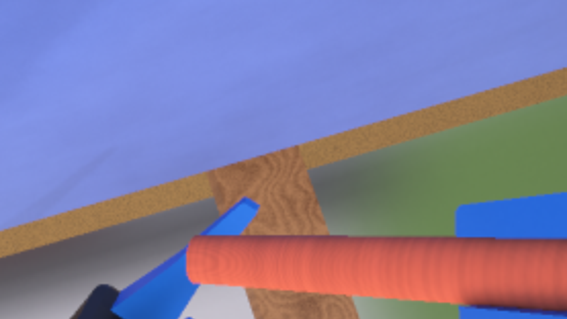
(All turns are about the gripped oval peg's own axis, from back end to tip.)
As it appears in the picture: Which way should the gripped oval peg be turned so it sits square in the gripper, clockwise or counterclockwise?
Counterclockwise
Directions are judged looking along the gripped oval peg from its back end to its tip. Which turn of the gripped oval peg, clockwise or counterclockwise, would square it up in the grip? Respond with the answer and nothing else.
Counterclockwise
